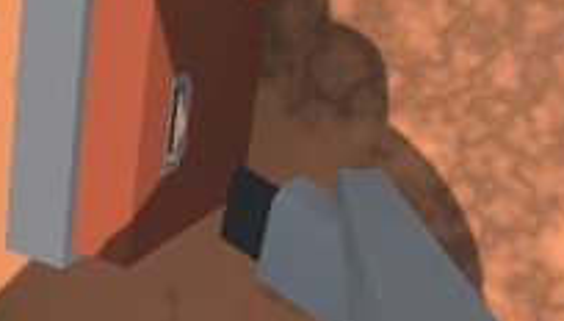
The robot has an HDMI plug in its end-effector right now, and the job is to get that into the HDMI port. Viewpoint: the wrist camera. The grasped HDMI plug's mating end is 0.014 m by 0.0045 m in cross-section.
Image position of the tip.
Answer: (233, 198)
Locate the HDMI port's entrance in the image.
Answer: (178, 123)
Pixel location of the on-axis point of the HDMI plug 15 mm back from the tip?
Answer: (307, 246)
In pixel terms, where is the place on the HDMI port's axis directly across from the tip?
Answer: (244, 140)
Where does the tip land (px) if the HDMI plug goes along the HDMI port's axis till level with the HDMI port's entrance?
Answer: (167, 179)
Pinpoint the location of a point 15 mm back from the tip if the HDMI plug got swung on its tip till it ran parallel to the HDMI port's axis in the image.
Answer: (318, 223)
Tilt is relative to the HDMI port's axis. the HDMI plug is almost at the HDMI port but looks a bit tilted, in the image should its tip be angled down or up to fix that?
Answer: its tip should be angled down.
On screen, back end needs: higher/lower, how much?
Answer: Higher, 15°
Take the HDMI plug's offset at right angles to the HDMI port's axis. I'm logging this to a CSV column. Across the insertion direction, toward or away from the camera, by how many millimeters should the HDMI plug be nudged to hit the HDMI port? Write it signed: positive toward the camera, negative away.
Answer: 2.0
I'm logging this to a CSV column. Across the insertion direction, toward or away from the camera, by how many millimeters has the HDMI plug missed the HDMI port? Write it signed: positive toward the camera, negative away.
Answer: -2.0
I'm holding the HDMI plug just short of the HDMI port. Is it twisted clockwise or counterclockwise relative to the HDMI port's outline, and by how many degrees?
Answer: Counterclockwise, 16 degrees.
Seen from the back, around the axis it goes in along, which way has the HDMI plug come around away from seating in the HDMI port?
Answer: Counterclockwise
